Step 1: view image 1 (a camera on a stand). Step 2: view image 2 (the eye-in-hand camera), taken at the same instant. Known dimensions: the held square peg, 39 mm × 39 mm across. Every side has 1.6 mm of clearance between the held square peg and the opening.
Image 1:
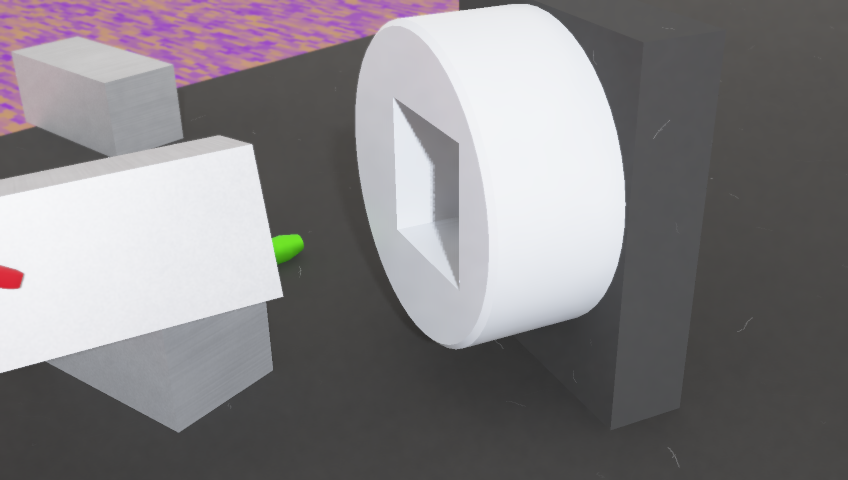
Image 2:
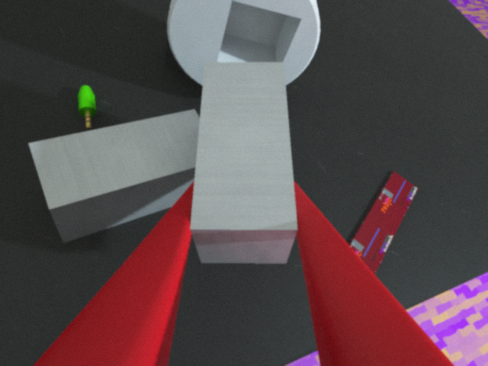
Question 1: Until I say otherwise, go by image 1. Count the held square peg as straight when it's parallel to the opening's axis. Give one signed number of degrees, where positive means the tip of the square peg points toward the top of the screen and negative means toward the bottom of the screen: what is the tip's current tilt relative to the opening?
2.2
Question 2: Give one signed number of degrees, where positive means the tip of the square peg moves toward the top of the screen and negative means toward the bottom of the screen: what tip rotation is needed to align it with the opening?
-2.2
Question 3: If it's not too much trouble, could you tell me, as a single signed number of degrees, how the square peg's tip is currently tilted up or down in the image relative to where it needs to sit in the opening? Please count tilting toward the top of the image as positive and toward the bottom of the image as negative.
+2.2°
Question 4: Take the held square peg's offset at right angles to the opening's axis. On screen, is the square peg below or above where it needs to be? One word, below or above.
above
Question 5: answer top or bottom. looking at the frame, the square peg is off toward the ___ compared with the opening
top
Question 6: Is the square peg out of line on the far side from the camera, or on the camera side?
On the far side from the camera, 7.5 mm.
